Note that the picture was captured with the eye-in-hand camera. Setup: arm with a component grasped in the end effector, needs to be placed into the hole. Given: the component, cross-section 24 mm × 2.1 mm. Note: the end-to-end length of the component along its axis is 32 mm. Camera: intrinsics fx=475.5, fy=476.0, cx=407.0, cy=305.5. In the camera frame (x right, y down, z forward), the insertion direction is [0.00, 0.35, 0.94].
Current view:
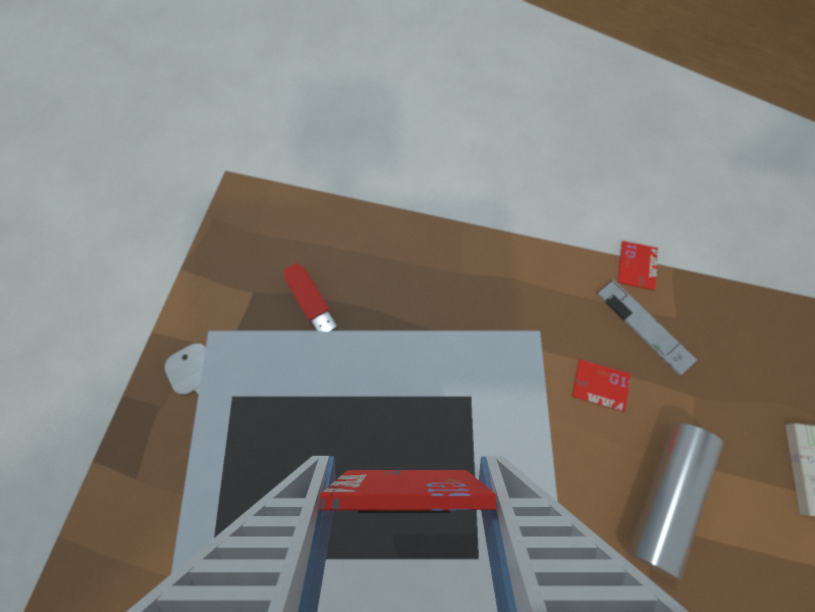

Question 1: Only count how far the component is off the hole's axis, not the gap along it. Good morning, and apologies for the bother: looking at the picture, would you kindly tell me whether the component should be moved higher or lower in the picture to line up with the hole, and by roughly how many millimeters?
Lower, by 7.6 mm
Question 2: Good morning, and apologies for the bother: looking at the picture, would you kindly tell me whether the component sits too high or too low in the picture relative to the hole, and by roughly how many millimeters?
Too high, by 7.6 mm
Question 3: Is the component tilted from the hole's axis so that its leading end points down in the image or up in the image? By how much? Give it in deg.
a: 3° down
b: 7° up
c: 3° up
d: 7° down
b
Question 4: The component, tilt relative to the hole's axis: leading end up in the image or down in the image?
up
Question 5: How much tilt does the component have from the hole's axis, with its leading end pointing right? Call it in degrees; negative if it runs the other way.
0
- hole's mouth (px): (404, 508)
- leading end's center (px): (406, 475)
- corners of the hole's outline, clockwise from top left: (358, 502), (449, 502), (449, 513), (358, 513)
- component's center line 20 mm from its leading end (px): (407, 489)
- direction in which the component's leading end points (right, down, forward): [-0.01, 0.23, 0.97]
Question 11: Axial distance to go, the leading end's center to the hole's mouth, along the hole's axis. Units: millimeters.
Hard to tell when looking along the axis: probably 25 to 40 mm. A look from the side would settle it.
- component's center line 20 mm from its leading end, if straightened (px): (406, 473)
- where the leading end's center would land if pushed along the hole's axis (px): (407, 477)
